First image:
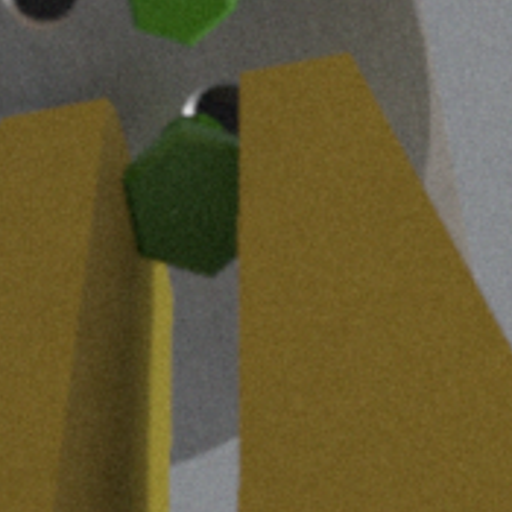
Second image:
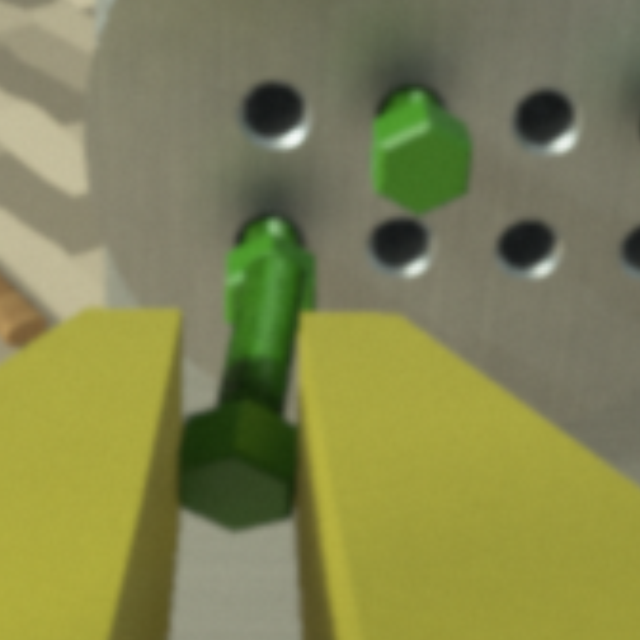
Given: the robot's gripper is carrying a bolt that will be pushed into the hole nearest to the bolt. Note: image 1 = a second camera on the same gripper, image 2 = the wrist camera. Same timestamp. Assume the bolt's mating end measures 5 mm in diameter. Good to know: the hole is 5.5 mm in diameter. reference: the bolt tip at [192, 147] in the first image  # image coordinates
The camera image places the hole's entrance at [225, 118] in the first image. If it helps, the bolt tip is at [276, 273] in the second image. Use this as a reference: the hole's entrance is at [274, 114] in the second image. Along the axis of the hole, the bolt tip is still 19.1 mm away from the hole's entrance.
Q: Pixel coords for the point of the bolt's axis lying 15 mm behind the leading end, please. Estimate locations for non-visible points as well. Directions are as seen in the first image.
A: [194, 184]

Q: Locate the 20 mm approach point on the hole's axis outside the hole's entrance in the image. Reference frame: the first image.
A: [205, 207]

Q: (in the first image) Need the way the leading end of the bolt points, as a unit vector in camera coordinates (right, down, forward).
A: [0.00, -0.09, 1.00]

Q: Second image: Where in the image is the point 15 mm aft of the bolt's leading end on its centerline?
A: [248, 418]

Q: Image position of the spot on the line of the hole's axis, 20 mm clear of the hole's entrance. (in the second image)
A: [276, 233]

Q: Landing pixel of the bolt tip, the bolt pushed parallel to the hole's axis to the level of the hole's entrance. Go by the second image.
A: [273, 156]

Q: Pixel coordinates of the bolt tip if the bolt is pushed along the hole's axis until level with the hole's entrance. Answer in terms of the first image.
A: [213, 70]

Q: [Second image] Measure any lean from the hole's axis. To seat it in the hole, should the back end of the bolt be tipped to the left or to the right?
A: right

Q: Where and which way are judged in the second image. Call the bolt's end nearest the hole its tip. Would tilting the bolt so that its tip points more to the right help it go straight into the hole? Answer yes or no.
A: no

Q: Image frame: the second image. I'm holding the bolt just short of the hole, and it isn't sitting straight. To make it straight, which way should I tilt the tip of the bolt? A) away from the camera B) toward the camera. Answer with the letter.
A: A

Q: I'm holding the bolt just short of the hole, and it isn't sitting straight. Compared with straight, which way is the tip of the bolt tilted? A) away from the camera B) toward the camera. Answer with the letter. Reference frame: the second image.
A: B

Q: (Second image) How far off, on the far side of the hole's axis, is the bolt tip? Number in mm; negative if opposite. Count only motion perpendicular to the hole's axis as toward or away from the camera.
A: 4.2

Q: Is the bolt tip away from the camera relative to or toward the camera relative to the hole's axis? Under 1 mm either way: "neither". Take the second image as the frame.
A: away
